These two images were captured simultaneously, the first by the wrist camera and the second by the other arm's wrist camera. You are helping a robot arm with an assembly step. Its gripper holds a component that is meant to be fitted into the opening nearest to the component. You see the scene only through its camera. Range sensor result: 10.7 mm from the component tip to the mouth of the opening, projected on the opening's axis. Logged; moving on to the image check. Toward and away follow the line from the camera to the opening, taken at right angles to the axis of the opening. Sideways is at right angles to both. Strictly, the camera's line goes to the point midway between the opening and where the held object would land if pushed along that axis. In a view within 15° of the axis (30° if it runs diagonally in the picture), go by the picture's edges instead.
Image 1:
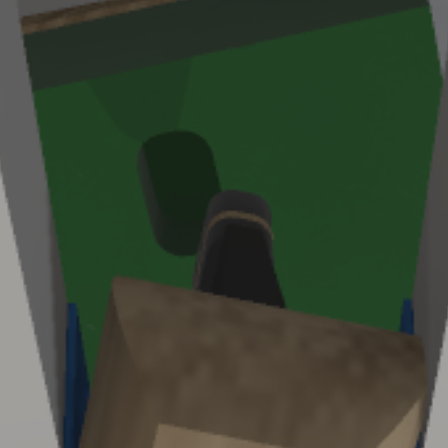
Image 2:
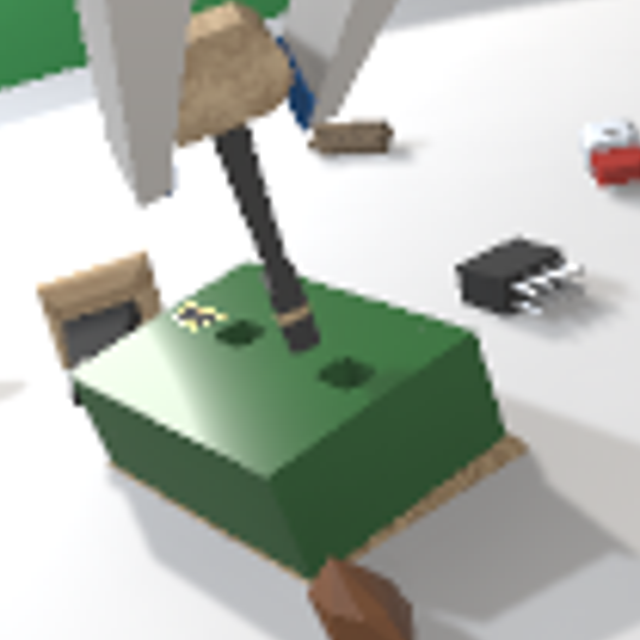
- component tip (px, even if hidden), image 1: (231, 245)
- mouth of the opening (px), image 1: (182, 194)
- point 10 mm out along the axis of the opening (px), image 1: (180, 226)
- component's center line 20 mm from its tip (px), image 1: (231, 319)
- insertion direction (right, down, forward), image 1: [-0.01, -0.49, 0.87]
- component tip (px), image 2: (302, 338)
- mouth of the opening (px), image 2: (346, 373)
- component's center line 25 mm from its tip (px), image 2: (262, 227)
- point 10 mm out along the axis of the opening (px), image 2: (330, 331)
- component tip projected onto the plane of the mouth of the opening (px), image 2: (319, 383)
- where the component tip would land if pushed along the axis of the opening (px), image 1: (231, 210)
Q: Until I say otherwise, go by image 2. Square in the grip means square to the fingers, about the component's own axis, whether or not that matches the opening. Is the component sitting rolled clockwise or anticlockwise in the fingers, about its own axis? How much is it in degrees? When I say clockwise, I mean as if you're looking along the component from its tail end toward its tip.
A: 13° clockwise
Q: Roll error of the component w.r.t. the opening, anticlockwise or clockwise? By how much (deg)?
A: 25° clockwise
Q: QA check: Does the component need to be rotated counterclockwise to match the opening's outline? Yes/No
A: Yes
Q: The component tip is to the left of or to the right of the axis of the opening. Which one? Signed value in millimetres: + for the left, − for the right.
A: +6
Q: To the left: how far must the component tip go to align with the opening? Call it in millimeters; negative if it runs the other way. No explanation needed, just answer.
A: -6
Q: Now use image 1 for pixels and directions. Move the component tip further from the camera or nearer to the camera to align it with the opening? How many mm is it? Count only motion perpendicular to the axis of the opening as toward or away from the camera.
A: 2 mm nearer
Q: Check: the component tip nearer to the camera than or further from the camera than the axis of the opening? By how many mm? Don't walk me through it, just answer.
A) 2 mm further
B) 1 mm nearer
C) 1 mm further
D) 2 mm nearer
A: A
